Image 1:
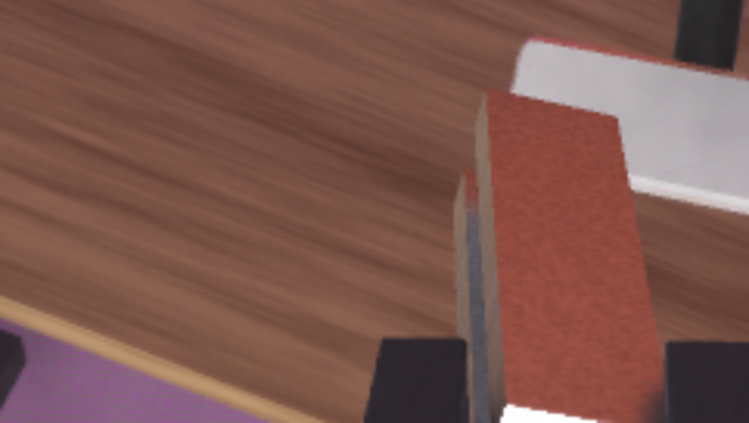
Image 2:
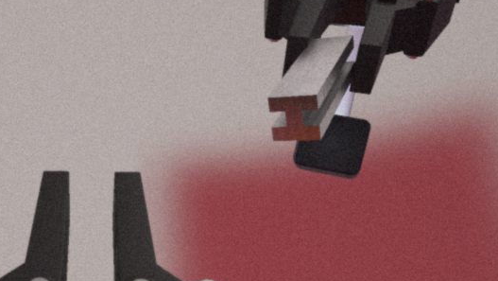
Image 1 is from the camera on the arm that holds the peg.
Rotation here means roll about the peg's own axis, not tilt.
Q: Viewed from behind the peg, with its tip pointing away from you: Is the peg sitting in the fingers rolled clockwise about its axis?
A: yes
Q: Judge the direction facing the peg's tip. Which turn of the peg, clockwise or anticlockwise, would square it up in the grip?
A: clockwise
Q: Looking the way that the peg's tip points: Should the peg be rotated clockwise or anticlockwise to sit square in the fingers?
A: anticlockwise
